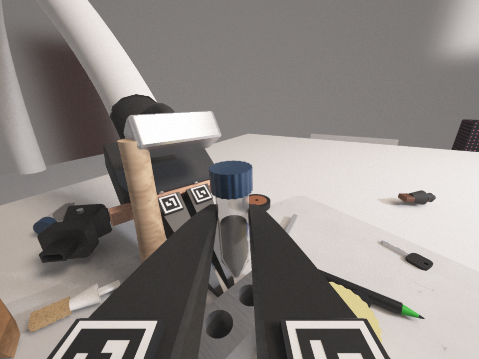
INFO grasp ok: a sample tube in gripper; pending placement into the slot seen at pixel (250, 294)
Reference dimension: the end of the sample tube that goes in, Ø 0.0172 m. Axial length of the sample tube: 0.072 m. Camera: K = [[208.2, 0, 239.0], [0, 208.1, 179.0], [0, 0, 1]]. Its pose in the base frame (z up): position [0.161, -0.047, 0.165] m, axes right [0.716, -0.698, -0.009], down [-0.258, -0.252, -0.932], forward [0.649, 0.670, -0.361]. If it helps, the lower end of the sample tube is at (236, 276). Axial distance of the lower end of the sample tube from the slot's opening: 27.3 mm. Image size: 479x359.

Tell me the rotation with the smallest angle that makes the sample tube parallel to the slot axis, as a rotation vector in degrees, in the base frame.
[0, 2, 0]
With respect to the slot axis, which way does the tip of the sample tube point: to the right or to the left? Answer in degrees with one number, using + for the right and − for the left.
1
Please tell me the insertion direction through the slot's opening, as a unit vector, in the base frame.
[0.00, 0.00, -1.00]
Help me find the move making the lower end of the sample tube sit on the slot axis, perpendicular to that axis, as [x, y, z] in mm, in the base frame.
[13.3, 0.2, 0.0]
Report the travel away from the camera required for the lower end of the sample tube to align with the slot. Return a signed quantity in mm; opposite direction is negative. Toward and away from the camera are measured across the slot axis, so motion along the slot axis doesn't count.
9.6
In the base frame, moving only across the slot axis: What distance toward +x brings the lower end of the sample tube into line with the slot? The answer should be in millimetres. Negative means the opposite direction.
13.3
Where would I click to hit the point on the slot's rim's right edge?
(262, 294)
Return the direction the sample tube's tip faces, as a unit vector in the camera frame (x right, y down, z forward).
[0.03, 0.92, 0.38]
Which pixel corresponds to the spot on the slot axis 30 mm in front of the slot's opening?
(250, 261)
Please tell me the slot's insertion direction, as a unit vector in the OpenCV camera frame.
[0.01, 0.93, 0.36]
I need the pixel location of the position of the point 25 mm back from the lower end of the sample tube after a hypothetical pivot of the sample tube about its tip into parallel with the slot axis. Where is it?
(235, 243)
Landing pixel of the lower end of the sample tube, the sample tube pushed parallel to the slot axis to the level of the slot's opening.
(236, 307)
